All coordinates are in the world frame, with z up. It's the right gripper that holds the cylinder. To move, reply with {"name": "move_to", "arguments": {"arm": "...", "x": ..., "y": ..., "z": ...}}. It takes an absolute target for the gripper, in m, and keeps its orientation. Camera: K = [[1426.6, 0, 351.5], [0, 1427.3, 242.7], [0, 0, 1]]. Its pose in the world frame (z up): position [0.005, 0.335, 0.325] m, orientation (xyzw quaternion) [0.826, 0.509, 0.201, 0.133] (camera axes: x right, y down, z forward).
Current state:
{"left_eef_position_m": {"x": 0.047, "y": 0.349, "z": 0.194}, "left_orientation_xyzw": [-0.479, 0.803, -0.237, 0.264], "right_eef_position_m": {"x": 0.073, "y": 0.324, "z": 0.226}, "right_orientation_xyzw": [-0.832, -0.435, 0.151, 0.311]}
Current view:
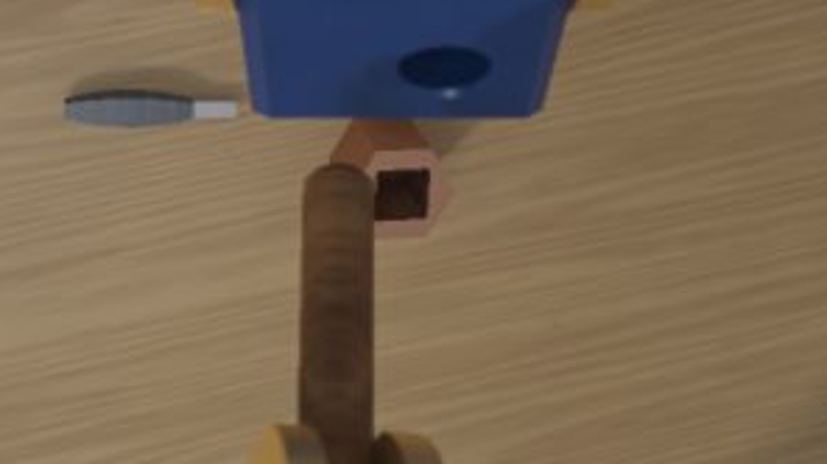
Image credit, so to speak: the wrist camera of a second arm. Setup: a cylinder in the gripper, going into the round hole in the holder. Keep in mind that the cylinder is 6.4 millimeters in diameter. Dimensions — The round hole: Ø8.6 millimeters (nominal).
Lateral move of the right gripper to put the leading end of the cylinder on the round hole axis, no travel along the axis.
{"name": "move_to", "arguments": {"arm": "right", "x": 0.077, "y": 0.333, "z": 0.227}}
